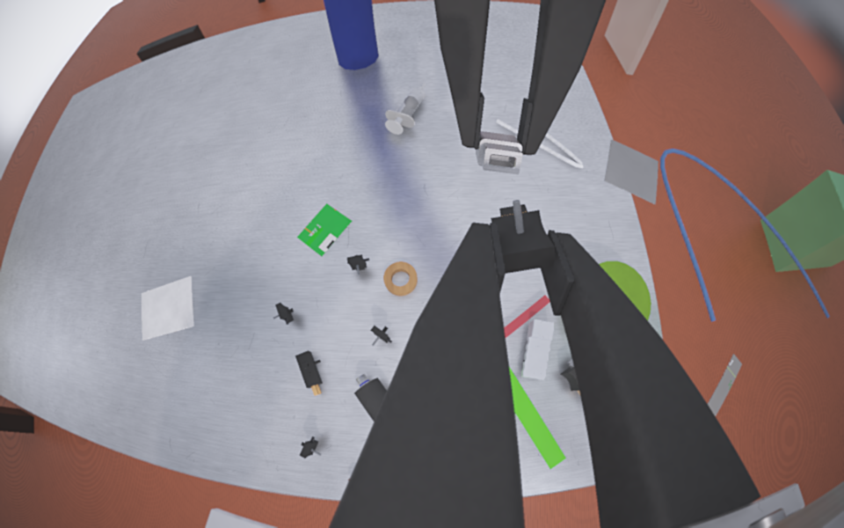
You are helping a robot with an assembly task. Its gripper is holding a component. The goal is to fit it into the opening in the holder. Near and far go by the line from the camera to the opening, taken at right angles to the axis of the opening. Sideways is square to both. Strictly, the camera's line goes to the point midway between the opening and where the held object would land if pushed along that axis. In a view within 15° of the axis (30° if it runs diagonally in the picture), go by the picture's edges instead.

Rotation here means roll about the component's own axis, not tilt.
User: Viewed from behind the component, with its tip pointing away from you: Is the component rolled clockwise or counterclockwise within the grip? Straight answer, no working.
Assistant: Counterclockwise

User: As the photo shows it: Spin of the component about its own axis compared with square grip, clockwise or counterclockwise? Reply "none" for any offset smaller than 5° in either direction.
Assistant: Counterclockwise
